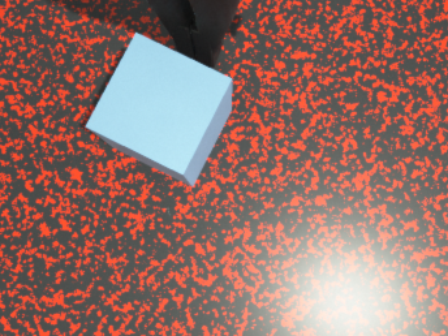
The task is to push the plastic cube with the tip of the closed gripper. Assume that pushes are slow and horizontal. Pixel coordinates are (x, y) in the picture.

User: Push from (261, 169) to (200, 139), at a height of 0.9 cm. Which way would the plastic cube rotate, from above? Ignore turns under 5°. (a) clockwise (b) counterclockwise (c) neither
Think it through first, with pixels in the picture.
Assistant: In the picture, it goes mostly left.
The center of mass is at (167, 117). Projected to the push's height, it's at (170, 124).
The push's line passes through the center of mass.
Pushing left, through the center of mass, slides it with almost no turn.
Answer: c
